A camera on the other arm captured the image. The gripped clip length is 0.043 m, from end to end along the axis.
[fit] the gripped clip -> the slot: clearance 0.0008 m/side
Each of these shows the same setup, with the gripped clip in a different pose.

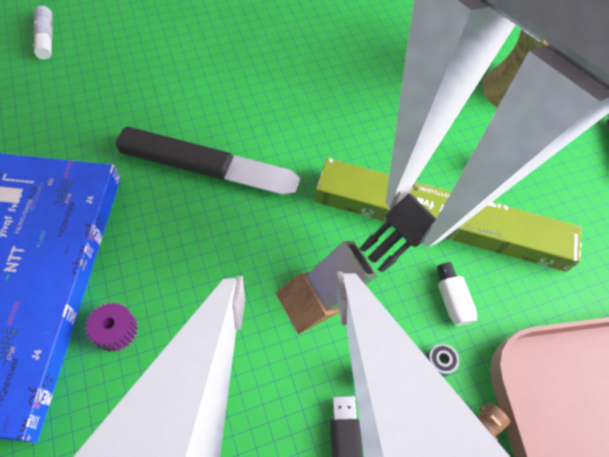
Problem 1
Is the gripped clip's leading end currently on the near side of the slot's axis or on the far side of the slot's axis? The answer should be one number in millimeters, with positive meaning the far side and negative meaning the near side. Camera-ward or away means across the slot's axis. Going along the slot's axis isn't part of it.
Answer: -1.5
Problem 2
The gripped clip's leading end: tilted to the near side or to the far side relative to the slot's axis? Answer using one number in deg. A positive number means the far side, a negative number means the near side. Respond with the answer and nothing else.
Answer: -13
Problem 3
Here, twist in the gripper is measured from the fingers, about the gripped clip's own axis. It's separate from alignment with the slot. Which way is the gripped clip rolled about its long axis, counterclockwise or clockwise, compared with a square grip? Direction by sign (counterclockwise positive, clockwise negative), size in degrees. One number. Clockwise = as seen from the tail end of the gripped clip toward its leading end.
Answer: 0
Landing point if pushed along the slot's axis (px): (365, 265)

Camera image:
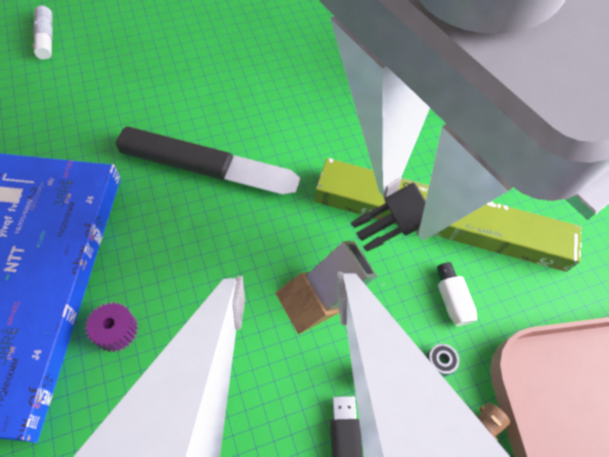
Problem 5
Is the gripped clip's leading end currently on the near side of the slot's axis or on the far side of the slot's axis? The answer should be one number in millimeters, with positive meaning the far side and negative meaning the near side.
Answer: -1.0
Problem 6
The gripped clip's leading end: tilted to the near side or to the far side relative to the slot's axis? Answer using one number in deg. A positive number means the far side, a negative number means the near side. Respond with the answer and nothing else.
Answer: -19
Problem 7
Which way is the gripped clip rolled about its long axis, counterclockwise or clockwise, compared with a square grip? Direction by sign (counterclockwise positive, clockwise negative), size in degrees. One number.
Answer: -6
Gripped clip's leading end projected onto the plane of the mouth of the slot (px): (348, 246)

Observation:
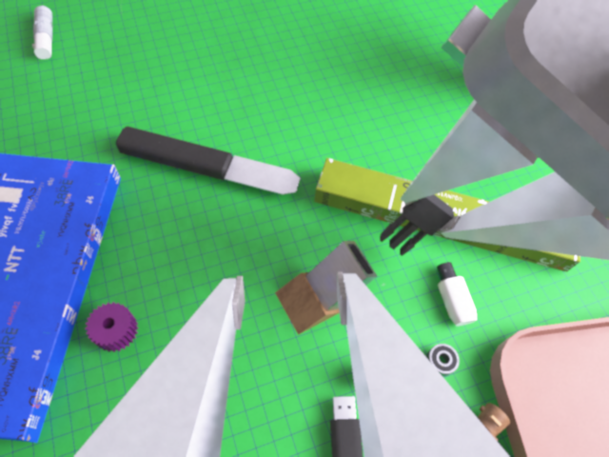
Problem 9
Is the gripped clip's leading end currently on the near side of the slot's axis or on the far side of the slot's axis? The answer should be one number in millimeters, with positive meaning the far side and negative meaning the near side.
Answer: +31.9
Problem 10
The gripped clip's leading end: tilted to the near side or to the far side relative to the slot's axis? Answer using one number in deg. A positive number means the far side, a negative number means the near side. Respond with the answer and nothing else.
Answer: +6
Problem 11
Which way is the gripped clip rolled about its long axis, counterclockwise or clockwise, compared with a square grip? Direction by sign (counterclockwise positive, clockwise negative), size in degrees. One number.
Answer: +8
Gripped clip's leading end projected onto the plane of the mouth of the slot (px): (382, 252)

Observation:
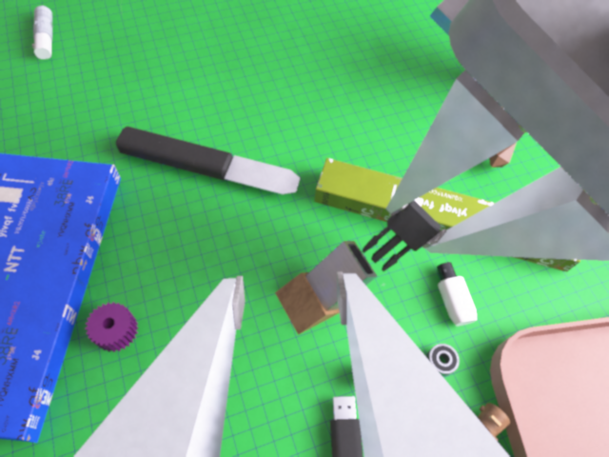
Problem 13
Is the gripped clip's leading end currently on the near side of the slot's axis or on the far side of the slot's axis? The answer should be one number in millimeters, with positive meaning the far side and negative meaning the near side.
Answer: +13.4
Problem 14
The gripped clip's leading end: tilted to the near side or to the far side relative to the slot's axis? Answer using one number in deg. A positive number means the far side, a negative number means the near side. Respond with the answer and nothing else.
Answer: 0
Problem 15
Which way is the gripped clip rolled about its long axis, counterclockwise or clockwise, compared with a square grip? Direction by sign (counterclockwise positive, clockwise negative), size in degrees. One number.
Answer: +3
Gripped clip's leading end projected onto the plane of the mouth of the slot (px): (373, 259)

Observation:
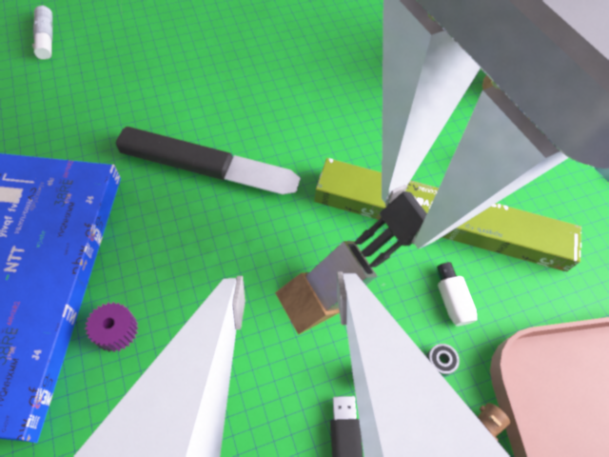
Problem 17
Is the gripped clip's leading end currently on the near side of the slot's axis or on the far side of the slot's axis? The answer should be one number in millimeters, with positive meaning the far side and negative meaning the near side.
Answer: 0.0
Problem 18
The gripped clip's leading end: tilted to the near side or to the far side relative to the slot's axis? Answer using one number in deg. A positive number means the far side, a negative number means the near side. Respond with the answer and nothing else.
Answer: 0
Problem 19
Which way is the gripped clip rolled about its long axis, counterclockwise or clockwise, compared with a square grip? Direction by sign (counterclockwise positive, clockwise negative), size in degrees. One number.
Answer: 0
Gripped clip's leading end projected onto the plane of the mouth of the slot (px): (360, 258)

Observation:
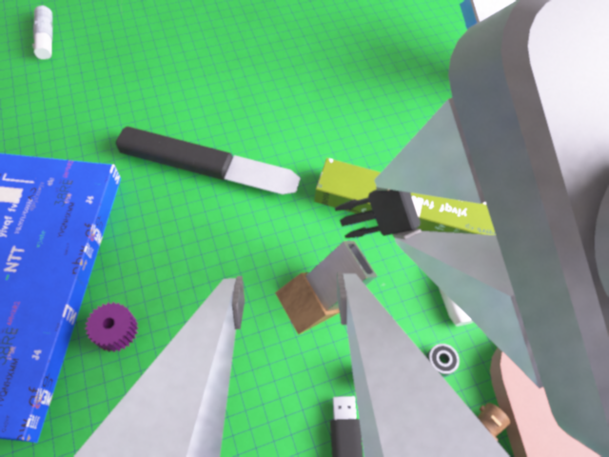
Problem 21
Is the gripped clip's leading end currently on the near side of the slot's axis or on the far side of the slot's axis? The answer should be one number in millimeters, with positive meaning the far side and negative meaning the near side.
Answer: -9.5
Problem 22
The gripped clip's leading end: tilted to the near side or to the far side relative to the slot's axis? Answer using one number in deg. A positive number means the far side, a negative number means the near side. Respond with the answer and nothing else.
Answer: +14
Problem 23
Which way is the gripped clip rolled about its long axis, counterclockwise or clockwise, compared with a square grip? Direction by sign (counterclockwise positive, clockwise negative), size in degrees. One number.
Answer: 0
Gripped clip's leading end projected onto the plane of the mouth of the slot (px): (329, 234)

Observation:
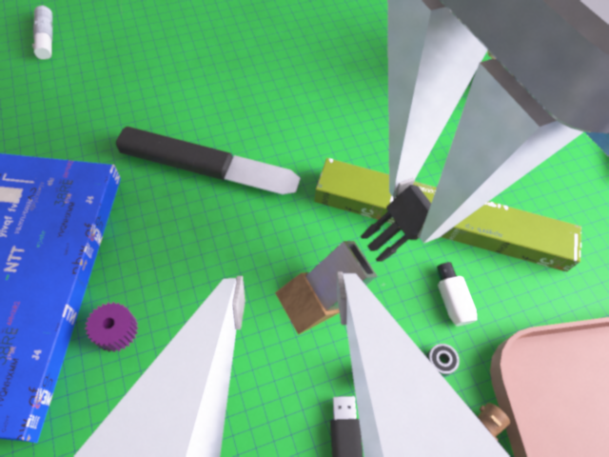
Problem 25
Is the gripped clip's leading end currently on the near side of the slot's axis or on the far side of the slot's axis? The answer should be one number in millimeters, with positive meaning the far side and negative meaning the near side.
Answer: -0.1
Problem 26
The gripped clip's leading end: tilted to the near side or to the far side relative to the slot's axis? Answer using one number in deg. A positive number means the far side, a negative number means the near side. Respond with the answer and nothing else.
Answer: 0
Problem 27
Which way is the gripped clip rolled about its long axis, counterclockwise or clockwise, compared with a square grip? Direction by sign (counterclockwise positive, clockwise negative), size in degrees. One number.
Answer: +5
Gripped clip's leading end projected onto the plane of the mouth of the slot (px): (360, 258)

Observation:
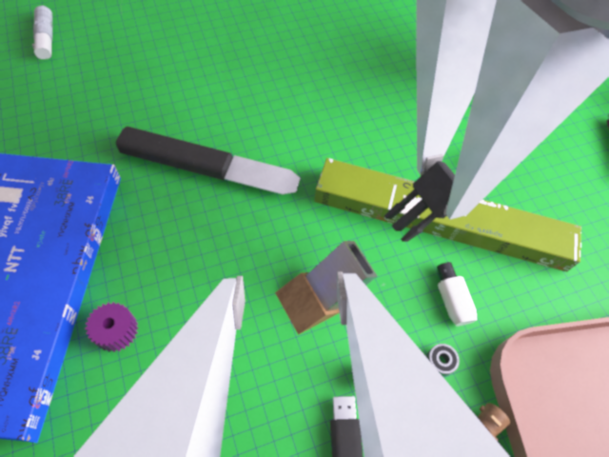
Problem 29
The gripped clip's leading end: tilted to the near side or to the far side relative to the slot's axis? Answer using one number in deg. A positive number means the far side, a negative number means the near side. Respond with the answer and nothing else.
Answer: 0
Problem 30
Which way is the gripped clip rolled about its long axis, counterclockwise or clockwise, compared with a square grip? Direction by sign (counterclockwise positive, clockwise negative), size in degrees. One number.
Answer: +14
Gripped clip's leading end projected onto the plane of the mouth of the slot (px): (360, 259)
